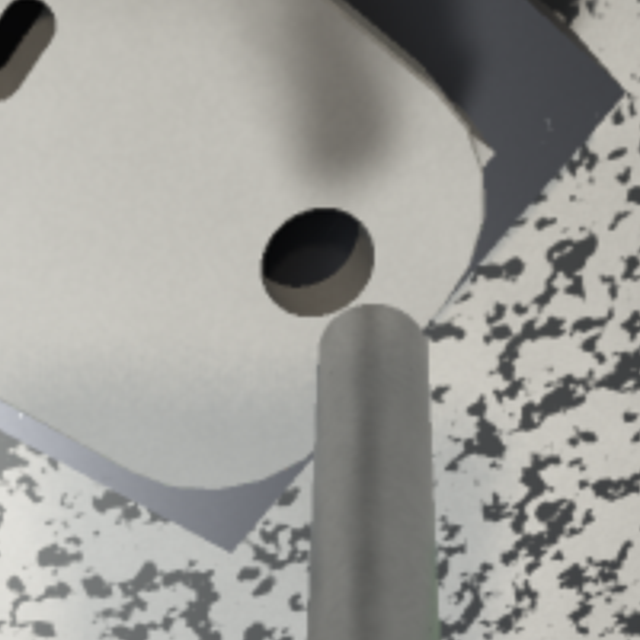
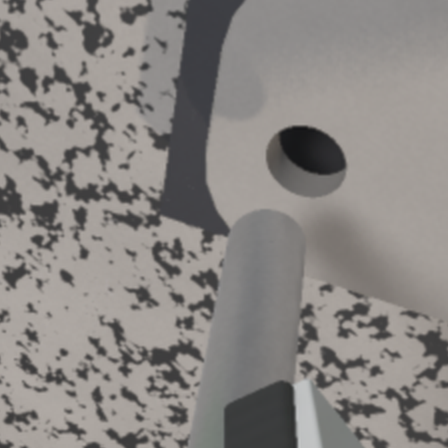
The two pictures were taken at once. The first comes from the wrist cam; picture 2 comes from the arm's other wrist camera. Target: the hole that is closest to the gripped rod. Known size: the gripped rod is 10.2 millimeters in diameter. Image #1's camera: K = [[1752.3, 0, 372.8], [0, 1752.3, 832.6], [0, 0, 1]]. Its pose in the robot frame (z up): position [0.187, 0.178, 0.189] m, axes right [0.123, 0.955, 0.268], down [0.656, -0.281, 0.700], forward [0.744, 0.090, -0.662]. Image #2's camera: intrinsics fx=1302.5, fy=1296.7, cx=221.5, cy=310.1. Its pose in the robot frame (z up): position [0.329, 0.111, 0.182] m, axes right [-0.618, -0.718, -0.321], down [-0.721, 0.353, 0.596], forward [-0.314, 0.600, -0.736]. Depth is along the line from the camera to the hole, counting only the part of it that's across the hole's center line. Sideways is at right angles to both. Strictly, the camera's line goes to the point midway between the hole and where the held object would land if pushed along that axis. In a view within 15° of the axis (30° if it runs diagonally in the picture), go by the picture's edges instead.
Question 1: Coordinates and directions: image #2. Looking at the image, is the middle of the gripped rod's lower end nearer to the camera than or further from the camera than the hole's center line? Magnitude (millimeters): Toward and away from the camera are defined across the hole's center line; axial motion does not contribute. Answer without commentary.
Further, 1 mm
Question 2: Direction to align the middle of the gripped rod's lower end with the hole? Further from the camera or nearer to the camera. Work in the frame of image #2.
Nearer
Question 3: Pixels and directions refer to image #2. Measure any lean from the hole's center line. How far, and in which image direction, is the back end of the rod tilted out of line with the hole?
9° to the right
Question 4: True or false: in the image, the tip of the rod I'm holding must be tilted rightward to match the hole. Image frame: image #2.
True
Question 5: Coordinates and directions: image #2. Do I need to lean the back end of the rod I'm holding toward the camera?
No.
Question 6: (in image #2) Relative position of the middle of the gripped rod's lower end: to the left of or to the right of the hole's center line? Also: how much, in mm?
Right, 1 mm
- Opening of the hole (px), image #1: (318, 263)
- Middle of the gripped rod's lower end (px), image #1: (373, 353)
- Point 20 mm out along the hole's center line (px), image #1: (371, 369)
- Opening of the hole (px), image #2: (305, 162)
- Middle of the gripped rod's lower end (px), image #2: (266, 244)
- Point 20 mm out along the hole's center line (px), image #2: (263, 241)
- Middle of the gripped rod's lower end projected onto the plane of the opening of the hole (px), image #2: (307, 168)
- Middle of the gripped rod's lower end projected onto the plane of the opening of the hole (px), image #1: (321, 254)
